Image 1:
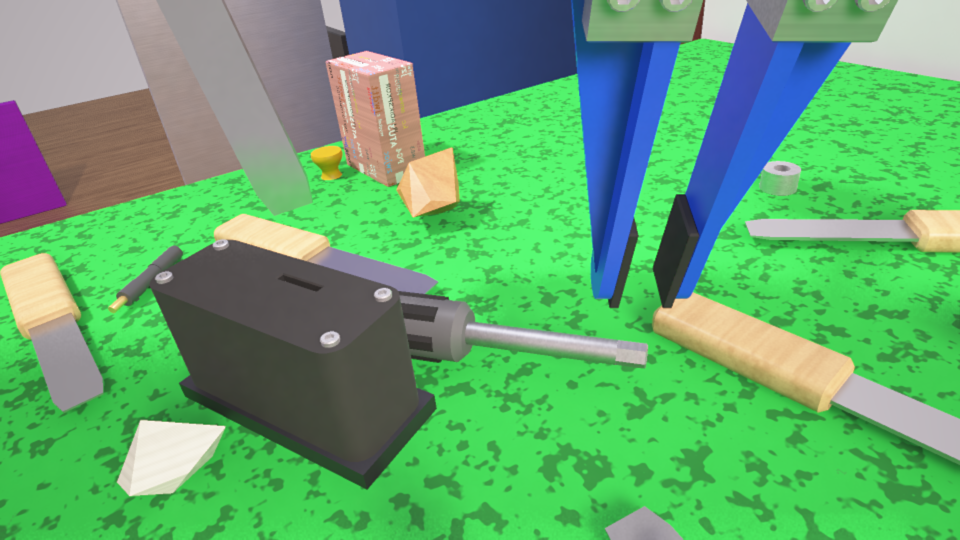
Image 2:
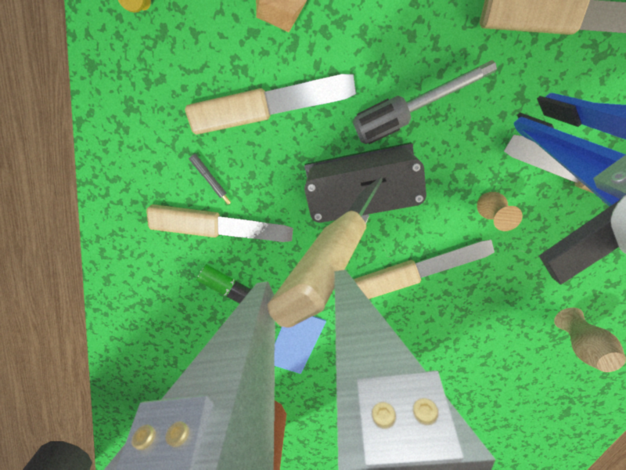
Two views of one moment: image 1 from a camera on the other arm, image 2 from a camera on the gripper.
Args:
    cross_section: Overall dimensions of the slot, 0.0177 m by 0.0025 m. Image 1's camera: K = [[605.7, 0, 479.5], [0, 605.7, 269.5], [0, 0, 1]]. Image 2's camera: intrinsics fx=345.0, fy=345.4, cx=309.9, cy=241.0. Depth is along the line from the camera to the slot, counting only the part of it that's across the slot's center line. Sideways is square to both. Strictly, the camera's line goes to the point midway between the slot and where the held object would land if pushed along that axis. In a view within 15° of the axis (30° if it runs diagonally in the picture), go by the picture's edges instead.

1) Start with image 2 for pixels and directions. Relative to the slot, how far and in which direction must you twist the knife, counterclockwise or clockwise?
Twist it 30° clockwise.

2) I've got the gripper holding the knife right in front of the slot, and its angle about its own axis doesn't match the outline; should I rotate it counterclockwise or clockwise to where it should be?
Rotate it 30° clockwise.

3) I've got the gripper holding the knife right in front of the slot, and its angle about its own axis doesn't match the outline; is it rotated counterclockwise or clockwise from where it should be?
It's rotated 30° counterclockwise from where it should be.

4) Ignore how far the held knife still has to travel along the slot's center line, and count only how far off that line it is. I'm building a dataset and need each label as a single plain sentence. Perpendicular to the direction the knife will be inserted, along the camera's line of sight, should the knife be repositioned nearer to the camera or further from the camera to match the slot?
It should be repositioned further from the camera.

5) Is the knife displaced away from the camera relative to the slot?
No

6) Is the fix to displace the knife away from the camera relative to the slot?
Yes

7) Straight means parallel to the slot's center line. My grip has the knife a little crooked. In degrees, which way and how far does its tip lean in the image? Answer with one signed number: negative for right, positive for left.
-17°

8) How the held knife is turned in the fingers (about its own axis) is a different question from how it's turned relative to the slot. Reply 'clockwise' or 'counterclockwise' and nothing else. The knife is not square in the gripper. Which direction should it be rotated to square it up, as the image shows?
clockwise
